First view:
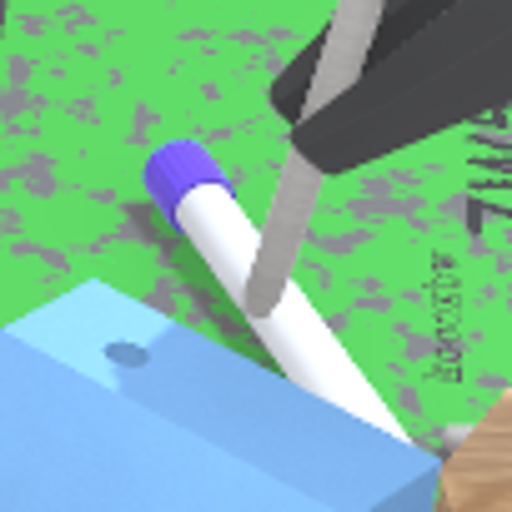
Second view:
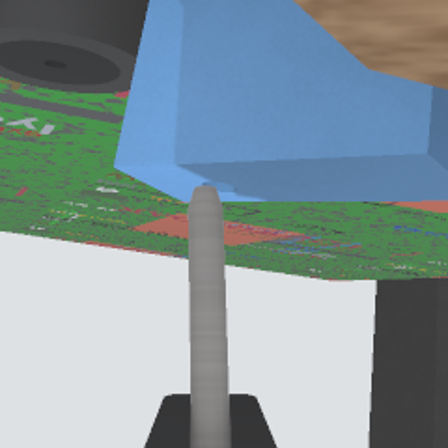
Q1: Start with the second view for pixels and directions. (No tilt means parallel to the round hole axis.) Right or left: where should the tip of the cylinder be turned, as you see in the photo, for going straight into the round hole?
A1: right
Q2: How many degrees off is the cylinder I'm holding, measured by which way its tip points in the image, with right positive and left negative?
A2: -11°
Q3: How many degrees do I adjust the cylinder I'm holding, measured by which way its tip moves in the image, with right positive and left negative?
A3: 11°
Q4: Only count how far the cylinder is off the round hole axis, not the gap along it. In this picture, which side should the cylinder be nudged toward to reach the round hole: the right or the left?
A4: It should be nudged toward the right.
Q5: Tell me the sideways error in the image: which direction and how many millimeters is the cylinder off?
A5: Left, 2.2 mm
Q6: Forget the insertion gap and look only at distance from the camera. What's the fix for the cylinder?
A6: Move it away from the camera.
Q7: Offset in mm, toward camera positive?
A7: 17.2 mm
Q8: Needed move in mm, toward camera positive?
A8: -17.2 mm
